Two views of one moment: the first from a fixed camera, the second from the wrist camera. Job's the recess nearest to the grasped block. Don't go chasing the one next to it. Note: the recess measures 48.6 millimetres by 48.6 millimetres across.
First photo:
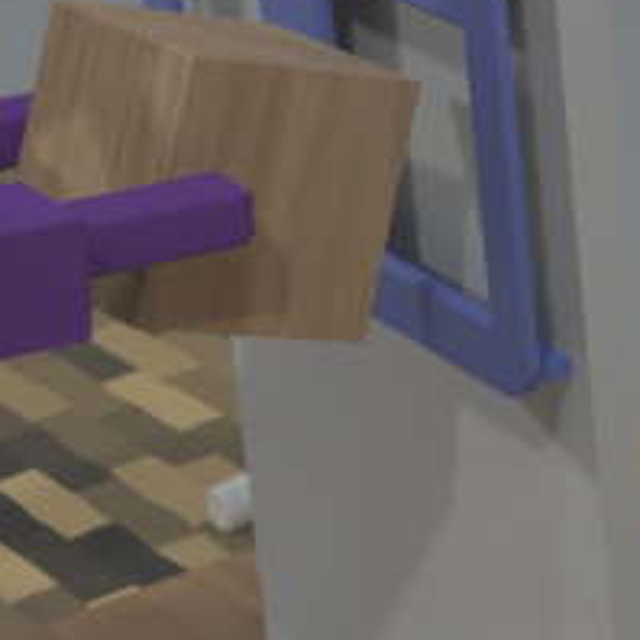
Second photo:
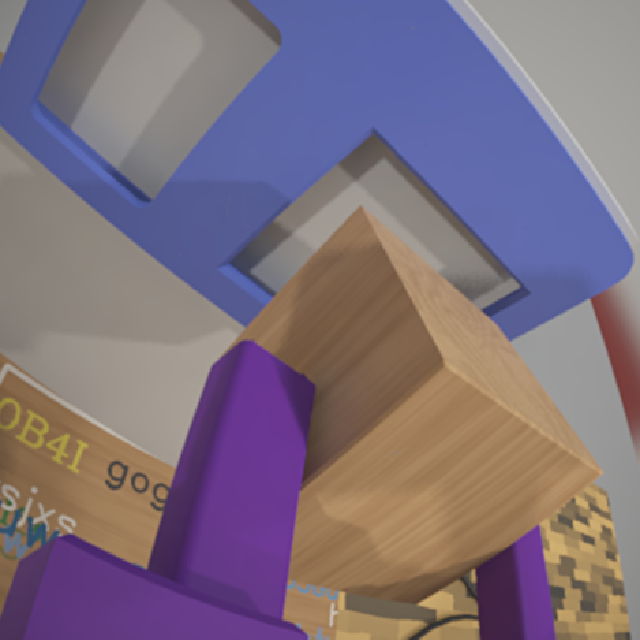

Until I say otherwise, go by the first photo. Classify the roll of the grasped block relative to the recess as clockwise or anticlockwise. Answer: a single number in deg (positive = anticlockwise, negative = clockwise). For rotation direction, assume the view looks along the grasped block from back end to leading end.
0
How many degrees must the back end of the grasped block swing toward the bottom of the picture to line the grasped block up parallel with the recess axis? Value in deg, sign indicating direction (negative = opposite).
+17
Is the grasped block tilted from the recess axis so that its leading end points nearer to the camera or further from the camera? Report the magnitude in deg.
13 degrees further
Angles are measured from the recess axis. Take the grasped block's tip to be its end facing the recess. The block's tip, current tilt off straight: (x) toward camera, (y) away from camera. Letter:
y
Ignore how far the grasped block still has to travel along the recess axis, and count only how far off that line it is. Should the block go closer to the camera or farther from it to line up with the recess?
Farther
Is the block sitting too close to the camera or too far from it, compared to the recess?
Too close
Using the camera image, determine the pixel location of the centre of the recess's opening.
(398, 139)
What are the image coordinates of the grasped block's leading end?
(320, 179)
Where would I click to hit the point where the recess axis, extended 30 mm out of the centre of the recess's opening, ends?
(235, 186)
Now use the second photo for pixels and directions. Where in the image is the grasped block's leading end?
(361, 344)
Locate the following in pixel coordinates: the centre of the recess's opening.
(370, 280)
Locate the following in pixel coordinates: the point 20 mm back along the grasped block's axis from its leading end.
(385, 412)
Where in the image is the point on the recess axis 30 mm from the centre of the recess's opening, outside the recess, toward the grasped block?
(351, 390)
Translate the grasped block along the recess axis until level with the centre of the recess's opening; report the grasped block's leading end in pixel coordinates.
(370, 291)
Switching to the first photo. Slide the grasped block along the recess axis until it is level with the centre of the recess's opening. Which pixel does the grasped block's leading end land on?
(406, 155)
